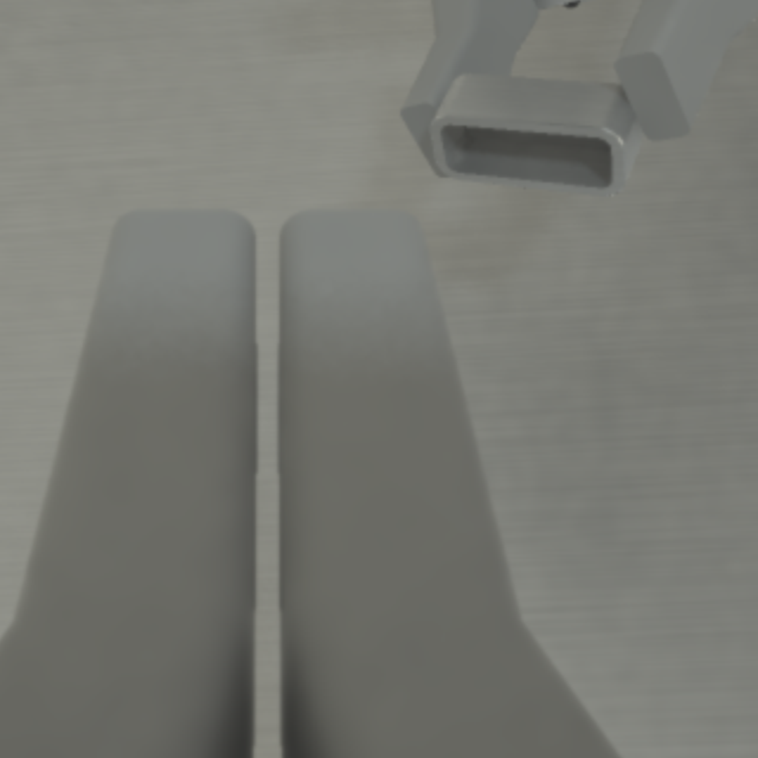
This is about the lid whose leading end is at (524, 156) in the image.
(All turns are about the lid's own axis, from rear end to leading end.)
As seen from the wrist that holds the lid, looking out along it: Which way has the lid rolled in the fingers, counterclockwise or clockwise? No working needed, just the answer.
counterclockwise
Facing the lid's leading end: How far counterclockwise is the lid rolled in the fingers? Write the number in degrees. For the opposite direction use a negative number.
-19
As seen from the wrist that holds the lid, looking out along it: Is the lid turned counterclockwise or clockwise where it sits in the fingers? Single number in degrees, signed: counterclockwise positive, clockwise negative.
19
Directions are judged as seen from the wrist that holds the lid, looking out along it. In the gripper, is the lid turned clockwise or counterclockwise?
counterclockwise
